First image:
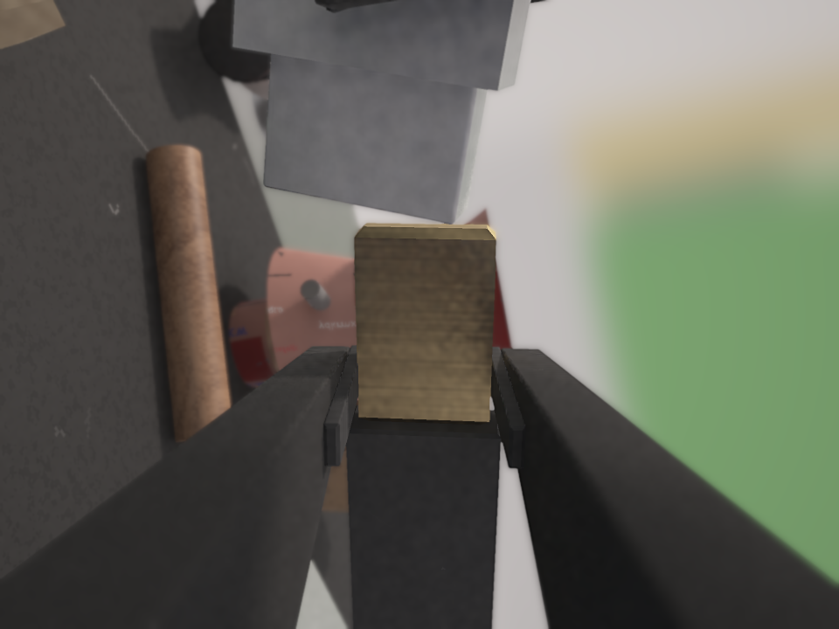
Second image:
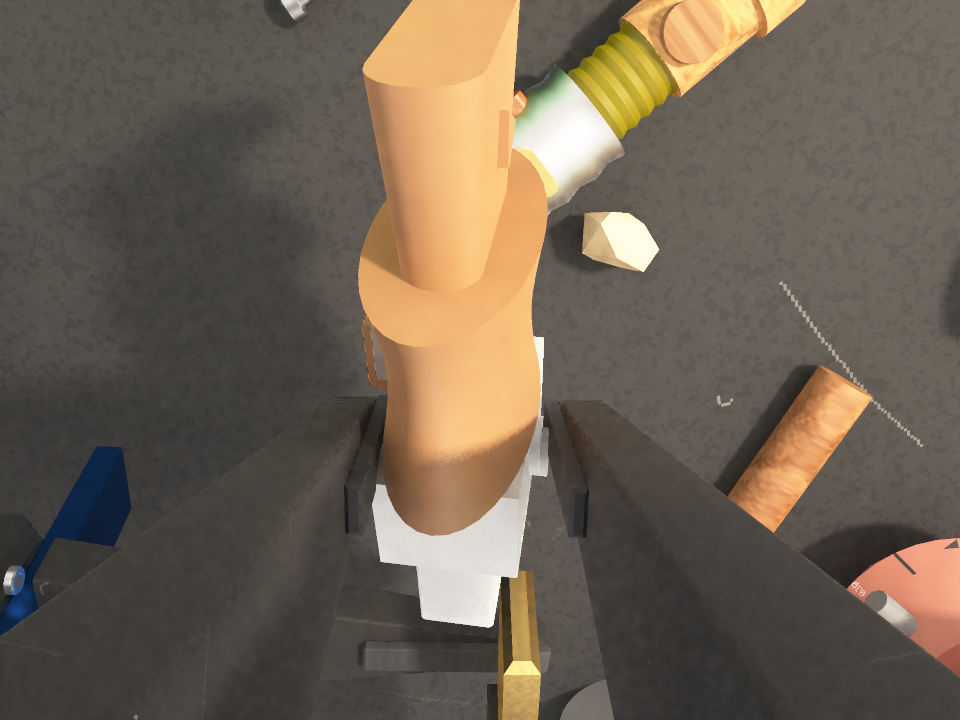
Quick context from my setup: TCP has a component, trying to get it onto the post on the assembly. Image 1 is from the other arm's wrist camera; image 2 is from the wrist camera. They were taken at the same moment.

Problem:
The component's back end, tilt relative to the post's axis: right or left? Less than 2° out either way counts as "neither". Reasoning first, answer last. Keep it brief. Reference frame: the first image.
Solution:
Leading end at (367, 198)
20 mm back along its center line: (385, 45)
If it were straight, that would be at (363, 43)
The difference has a component of 21.8 px right
At about 7.79 px/mm, that's 21.8 / 7.79 = 2.8 mm
Its back end leans asin(2.8 / 20) = 8° that way, so its leading end points left
Final answer: Right
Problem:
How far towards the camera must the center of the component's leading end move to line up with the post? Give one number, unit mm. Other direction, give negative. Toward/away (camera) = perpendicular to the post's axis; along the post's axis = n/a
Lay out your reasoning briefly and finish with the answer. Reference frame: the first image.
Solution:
The first image: leading end at (367, 198), post at (425, 225)
The second image: leading end at (470, 553), post at (519, 613)
Let g be the gap along the axis, d the offset away from the first image's camera, and s the offset to the right in the first image
s ≈ -8.4 mm
In the first image it looks 3.7 mm out along the axis: 0.98 g + 0.22 d + 0.01 s = 3.7
In the second image it looks -8.4 mm across the axis (right is positive): 0.98 d + 0.18 s = -8.4
Solving: g = 5.4 mm, d = -7.0 mm
Final answer: -7.0
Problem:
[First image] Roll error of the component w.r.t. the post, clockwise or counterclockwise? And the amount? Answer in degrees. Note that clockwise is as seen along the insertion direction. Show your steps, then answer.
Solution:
Across its leading end, its midline runs from (277, 180) to (461, 216)
Matched to the post, that would run from (272, 183) to (462, 213)
So it's rolled about 9° clockwise
Final answer: Clockwise, 9°
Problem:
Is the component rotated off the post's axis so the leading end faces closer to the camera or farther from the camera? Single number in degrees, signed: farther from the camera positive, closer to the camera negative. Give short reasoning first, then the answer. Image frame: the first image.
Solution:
If it were straight, the component would be seen about 79° from end-on
It's seen about 77° from end-on
Its back end leans 79 - 77 = 2° closer to the camera, so its leading end points farther from the camera
Final answer: 2
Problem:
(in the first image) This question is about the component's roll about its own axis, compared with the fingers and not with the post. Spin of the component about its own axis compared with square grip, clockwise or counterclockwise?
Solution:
Clockwise
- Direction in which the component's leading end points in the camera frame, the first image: [-0.14, 0.92, 0.37]
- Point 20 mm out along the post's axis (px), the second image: (523, 517)
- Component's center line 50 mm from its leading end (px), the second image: (461, 302)
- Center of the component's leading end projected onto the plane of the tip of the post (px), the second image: (470, 577)
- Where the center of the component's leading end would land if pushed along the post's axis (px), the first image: (368, 236)
